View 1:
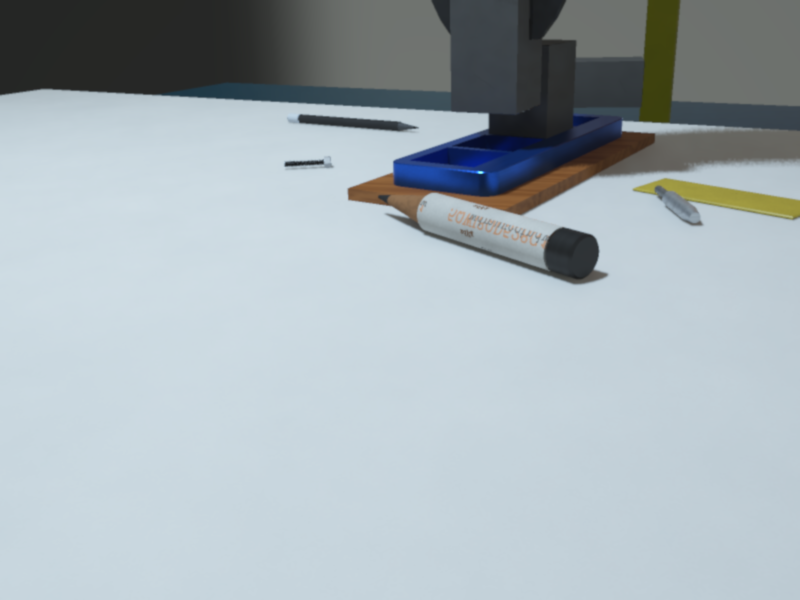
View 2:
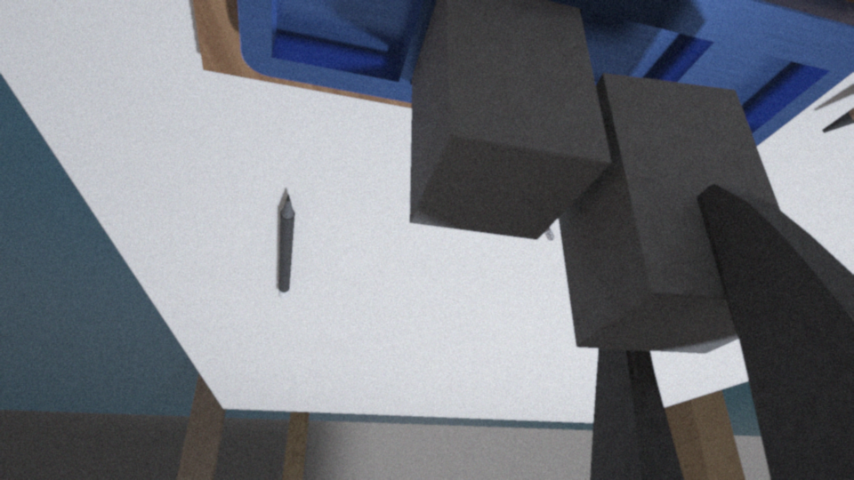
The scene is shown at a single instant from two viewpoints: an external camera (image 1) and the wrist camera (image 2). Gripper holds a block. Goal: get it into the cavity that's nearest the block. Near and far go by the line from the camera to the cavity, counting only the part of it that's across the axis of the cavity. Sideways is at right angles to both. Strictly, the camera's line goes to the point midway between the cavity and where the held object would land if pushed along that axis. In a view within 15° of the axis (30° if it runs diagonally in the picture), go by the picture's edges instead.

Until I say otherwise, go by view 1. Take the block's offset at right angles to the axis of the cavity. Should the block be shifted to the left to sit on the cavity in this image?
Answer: No
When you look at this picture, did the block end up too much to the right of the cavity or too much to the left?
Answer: left
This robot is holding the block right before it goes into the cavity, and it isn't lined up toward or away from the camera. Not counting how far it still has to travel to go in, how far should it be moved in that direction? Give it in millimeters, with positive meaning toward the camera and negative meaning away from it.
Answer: -2 mm
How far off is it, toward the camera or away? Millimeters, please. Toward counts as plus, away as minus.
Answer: +2 mm
